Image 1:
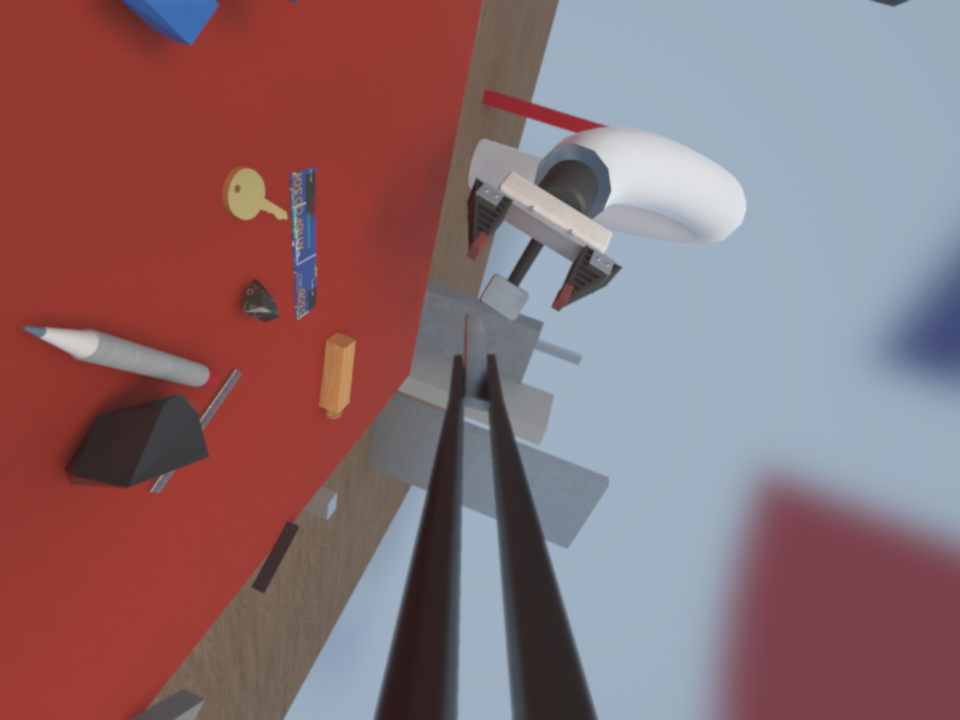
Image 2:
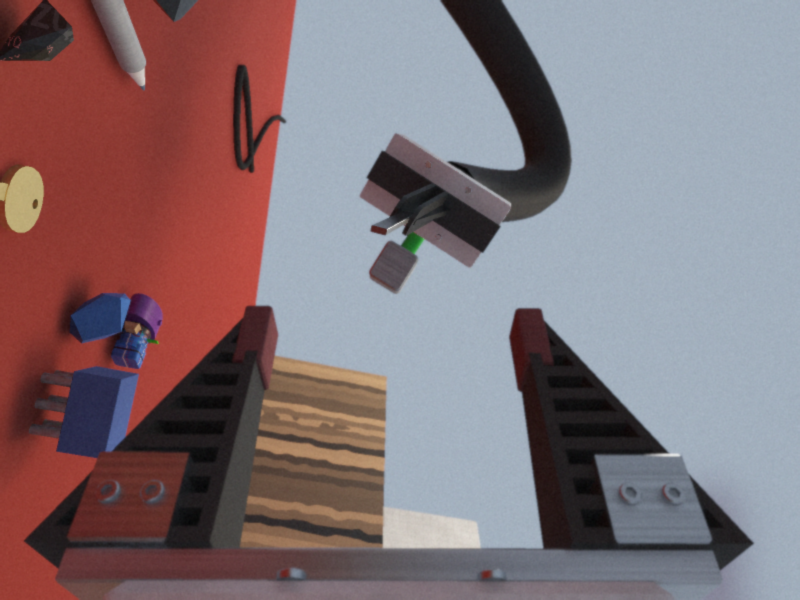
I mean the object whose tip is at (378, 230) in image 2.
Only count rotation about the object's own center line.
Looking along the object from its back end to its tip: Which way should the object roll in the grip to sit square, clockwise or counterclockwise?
counterclockwise
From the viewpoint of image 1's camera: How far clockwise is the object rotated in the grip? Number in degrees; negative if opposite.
18
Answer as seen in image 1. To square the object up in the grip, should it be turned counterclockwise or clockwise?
counterclockwise
